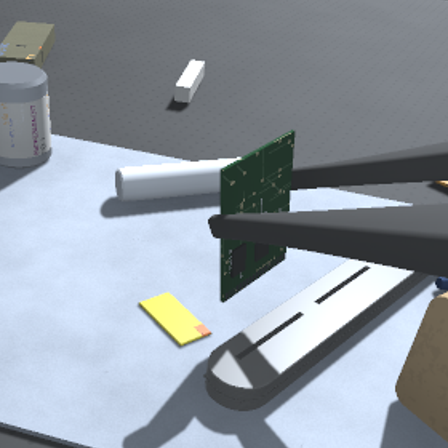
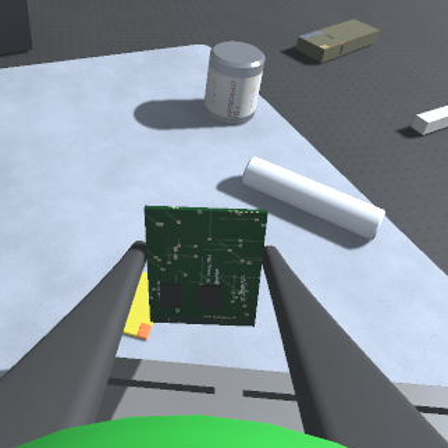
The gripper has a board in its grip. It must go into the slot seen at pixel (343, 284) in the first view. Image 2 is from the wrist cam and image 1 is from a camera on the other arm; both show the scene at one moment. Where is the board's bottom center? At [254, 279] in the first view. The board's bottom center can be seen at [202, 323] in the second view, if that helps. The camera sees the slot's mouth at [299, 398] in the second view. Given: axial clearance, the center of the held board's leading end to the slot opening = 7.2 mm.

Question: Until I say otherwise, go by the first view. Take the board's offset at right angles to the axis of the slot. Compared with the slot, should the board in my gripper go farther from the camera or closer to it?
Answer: It should go farther from the camera.

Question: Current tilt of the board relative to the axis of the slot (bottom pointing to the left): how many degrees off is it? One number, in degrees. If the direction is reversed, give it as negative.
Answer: -6

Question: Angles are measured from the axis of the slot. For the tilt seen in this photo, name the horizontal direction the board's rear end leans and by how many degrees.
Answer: Left, 6°

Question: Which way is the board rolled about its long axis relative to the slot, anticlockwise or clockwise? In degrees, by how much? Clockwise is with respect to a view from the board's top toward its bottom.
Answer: 0°

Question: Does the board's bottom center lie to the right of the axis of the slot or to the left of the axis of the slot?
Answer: left

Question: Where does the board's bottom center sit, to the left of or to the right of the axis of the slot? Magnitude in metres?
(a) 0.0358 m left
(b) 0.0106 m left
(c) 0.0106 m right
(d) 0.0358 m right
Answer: a

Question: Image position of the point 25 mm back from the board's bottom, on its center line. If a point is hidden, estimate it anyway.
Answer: [256, 225]

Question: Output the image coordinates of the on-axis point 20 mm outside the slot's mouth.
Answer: [355, 243]

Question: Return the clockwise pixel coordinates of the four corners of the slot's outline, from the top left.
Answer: [313, 301], [366, 265], [370, 267], [318, 304]

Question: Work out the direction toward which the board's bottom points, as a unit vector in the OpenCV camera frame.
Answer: [0.05, 0.73, 0.68]

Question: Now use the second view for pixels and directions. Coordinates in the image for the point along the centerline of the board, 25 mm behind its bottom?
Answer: [203, 275]

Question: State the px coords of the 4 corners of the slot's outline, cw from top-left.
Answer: [242, 389], [355, 399], [356, 406], [242, 396]

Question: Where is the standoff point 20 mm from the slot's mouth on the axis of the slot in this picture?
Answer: [312, 368]

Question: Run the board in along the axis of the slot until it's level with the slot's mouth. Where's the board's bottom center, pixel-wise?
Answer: [200, 333]

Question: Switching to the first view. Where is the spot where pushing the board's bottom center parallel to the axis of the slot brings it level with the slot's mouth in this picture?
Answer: [251, 294]
